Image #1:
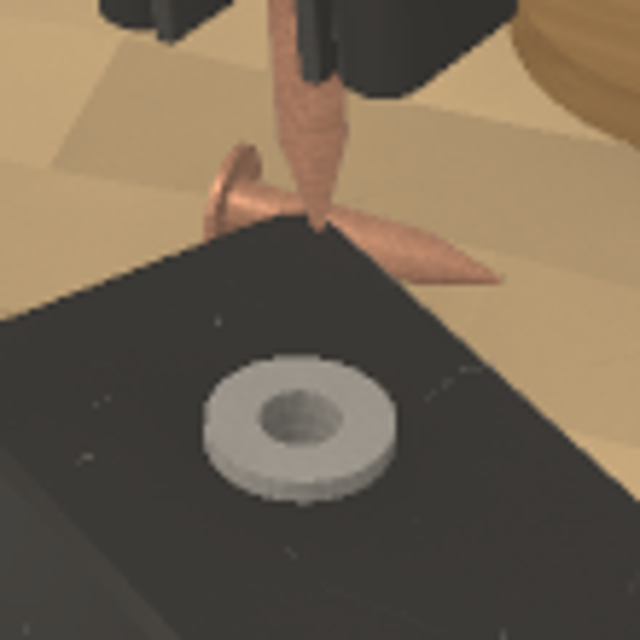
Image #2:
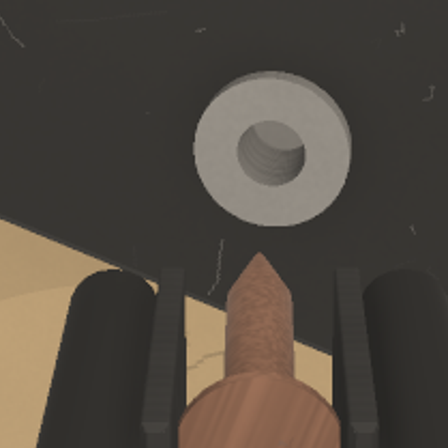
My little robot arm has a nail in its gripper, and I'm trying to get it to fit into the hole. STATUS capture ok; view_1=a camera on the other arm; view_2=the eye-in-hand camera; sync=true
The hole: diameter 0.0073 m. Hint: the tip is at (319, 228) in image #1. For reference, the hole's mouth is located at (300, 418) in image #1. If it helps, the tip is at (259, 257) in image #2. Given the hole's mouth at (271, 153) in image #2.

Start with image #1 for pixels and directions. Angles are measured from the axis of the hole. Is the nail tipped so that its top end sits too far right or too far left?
left
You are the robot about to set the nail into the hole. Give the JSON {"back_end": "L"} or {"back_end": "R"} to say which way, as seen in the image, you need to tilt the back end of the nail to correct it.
{"back_end": "R"}
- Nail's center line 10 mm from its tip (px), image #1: (311, 121)
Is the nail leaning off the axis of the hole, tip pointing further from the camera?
No
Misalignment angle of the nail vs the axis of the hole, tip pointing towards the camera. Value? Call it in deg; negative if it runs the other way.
7
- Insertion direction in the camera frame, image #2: [0.15, -0.26, 0.95]
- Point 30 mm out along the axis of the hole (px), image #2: (222, 278)
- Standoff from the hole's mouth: 17.6 mm
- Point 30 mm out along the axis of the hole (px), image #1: (313, 132)
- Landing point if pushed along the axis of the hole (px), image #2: (284, 186)
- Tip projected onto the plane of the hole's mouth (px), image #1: (311, 390)
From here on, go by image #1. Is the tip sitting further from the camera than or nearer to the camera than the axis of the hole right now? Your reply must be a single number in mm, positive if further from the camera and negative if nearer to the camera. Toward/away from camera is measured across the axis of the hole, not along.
3.7
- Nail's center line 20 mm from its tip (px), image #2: (259, 370)
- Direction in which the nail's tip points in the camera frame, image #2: [0.00, -0.30, 0.95]
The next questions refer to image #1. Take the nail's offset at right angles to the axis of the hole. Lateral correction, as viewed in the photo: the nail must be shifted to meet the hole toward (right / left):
Left
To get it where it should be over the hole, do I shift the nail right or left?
left
